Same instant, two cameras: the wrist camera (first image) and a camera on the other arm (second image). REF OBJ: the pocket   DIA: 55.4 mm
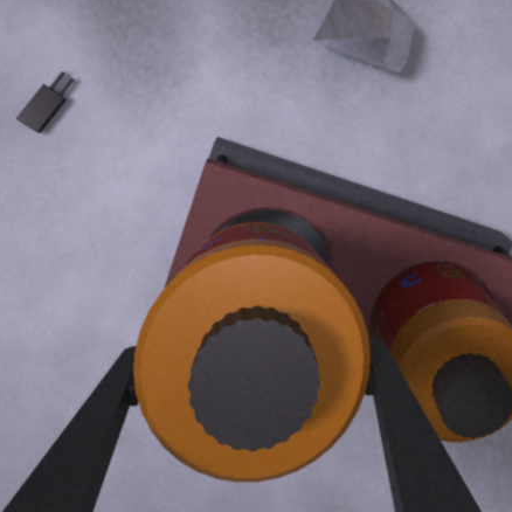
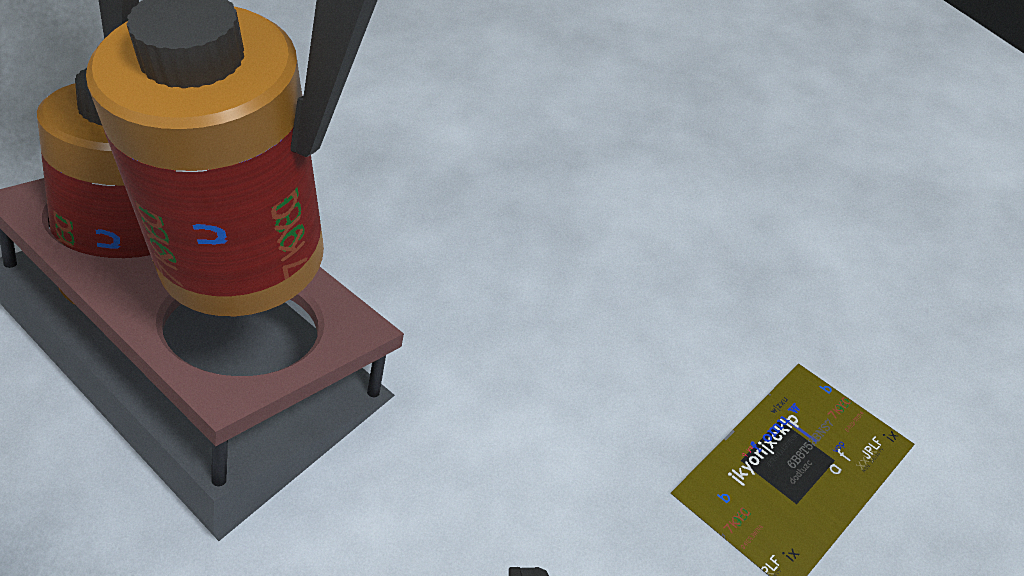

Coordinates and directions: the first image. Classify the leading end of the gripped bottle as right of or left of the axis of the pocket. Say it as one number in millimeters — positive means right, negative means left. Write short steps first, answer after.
Leading end at x=255, y=294, pocket at x=267, y=271
Gap along the axis ≈ 35.1 mm
Pushed straight in, it lands at x=259, y=257
Its miss has a component of 9.8 px left
Scale that way ≈ 2.32 px/mm
Offset = 9.8 / 2.32 = 4.2 mm
Final answer: -4.2
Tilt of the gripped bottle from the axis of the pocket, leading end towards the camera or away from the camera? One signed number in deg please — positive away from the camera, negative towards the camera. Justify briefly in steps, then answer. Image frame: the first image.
If it were straight, the gripped bottle would be seen about 27° from end-on
It's seen about 11° from end-on
Its back end leans 27 - 11 = 16° towards the camera, so its leading end points away from the camera
Final answer: 16
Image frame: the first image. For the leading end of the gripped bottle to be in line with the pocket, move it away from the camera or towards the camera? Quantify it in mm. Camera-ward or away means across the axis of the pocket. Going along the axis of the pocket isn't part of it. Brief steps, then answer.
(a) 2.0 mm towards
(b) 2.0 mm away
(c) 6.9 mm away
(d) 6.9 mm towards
The first image: leading end at x=255, y=294, pocket at x=267, y=271
The second image: leading end at x=242, y=256, pocket at x=242, y=319
Let g be the gap along the axis, d the offset away from the first image's camera, and s the offset to the right in the first image
s ≈ -4.2 mm
In the first image it looks 8.4 mm out along the axis: 0.42 g + 0.91 d + 0.02 s = 8.4
In the second image it looks 21.5 mm out along the axis: 0.76 g + 0.51 d + 0.4 s = 21.5
Solving: g = 35.1 mm, d = -6.9 mm
Final answer: c
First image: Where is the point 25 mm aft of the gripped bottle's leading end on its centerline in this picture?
x=255, y=310
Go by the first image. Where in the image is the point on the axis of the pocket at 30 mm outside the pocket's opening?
x=266, y=304
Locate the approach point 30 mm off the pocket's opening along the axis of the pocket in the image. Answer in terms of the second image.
x=245, y=254
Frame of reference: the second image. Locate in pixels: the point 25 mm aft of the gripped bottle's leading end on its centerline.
x=229, y=204
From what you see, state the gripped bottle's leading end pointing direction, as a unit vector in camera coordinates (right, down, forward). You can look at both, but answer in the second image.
[-0.07, 0.63, 0.77]
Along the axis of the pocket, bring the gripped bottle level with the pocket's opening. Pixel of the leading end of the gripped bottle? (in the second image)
x=239, y=334
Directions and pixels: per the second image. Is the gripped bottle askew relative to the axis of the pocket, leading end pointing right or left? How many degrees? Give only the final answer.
11 degrees right
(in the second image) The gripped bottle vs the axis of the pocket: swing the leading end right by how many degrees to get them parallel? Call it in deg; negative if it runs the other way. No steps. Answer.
-11
